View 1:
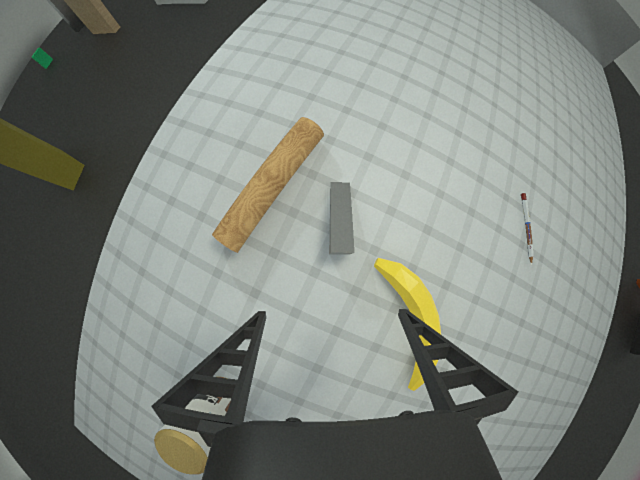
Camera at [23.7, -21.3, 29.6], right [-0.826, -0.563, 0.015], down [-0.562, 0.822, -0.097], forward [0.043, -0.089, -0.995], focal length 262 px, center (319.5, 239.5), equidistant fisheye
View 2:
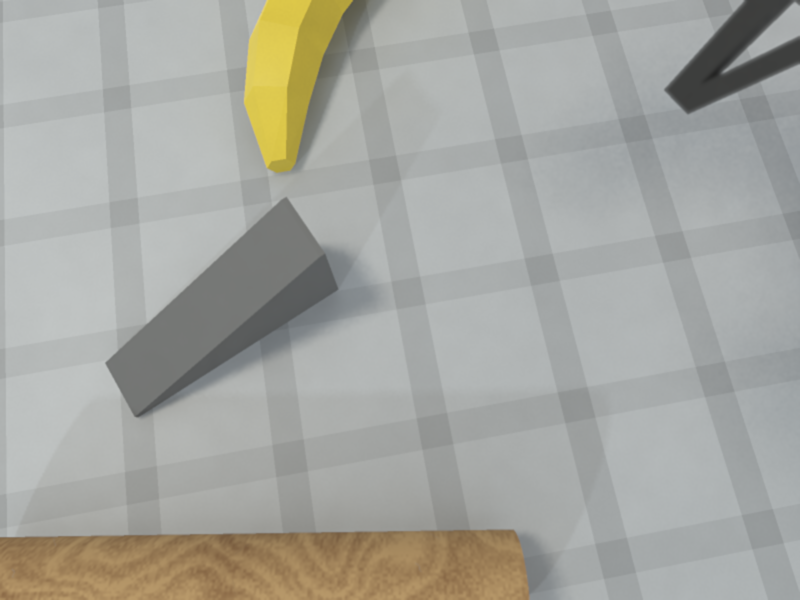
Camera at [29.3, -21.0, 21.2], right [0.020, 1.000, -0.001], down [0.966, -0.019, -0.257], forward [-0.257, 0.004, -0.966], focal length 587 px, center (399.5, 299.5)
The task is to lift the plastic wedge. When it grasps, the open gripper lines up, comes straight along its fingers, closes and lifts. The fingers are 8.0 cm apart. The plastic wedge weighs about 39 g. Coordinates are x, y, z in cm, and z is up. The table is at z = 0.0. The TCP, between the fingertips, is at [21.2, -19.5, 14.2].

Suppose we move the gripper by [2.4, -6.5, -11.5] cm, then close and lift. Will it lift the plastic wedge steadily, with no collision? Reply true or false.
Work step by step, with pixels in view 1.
Open fingertips: [303, 229] and [379, 229]
Their height above the table: 2.7 cm
Way in: clear.
The fingers overlap it by 0.8 cm from their tips.
Width at the pads: 2.2 cm
Once gripped, the pads press on it head-on.
Weight: about 39 g
Center of mass: [340, 226]
The pads can hold that.
Answer: true

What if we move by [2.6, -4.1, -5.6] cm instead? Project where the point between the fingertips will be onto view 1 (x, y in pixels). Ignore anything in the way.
[331, 242]

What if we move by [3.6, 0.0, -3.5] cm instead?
[288, 277]

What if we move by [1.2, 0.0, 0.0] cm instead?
[317, 304]

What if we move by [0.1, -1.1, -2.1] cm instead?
[340, 294]

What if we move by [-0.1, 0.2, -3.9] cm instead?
[330, 308]

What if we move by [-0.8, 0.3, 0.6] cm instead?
[341, 328]

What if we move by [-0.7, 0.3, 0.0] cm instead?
[339, 326]

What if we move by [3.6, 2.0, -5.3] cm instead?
[277, 298]
